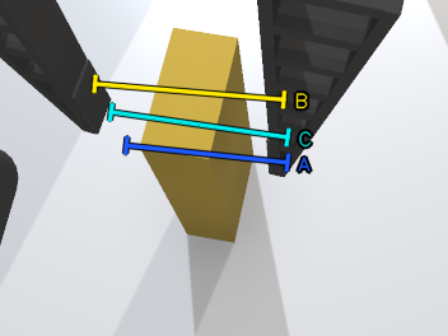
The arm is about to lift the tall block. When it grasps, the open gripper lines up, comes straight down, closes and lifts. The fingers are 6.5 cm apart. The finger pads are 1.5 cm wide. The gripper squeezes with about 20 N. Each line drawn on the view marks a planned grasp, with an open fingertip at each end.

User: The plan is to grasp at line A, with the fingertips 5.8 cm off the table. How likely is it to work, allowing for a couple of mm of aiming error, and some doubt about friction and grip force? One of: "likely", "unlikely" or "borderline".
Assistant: likely
